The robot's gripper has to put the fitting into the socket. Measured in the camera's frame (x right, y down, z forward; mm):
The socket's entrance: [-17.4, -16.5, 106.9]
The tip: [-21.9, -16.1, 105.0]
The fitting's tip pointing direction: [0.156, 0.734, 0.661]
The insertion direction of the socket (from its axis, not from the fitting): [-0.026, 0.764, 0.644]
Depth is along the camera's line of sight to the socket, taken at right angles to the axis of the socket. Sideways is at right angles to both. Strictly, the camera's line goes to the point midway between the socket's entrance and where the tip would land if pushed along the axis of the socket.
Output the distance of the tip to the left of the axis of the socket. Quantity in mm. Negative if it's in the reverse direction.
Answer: 5
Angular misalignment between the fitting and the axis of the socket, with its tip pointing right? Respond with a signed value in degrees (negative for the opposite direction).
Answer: 10.7
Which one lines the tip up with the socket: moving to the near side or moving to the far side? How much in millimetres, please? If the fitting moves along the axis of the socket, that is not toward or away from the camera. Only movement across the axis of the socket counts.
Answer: Far side, 1 mm
